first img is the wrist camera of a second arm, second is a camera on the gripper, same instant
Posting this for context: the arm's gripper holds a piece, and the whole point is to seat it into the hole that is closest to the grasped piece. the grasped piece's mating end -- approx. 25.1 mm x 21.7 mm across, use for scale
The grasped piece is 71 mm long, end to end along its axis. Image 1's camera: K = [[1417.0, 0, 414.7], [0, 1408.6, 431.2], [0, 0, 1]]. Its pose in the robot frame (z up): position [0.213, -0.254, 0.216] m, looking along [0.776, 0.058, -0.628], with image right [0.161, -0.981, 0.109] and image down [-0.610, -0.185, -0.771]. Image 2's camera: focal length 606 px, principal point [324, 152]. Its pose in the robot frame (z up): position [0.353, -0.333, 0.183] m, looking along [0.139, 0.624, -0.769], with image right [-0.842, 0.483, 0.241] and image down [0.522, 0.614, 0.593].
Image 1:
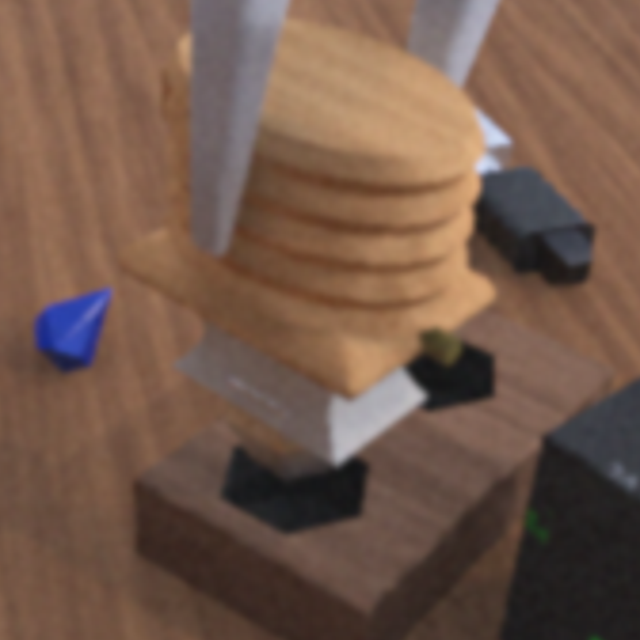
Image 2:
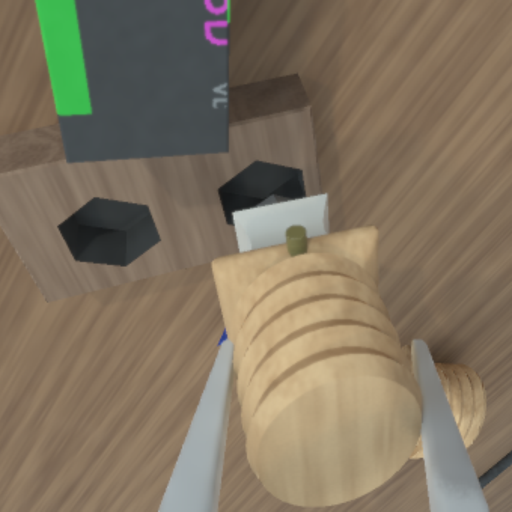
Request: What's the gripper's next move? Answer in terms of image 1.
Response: Roll the piece 3 degrees anticlockwise, as seen from its back end. Move the piece 1.8 mm further from the camera. Then guide it straight in.
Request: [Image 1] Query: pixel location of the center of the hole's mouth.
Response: [296, 480]
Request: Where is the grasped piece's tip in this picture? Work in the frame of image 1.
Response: [293, 451]
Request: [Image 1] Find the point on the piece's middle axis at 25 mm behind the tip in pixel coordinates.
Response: [303, 336]
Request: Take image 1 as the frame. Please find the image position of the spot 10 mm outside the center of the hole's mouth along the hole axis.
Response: [299, 438]
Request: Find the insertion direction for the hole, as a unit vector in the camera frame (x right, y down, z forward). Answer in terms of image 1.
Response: [-0.11, 0.77, 0.63]
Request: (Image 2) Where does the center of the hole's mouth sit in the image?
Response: [263, 197]
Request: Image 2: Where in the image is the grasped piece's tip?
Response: [275, 214]
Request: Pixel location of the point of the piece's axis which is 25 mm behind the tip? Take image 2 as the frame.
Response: [293, 278]
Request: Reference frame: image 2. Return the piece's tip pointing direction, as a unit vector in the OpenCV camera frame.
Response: [-0.25, -0.58, 0.78]
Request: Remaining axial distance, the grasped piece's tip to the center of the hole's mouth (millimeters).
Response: 8.4 mm
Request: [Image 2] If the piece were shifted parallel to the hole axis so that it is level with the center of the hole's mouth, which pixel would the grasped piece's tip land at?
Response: [270, 195]
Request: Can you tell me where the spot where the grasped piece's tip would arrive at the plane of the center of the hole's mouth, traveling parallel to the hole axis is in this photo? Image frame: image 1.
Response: [290, 487]
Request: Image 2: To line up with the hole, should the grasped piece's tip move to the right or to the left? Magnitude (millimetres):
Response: 2.0 mm left
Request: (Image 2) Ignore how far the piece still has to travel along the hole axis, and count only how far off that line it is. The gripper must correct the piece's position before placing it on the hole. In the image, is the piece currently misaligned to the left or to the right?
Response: To the right
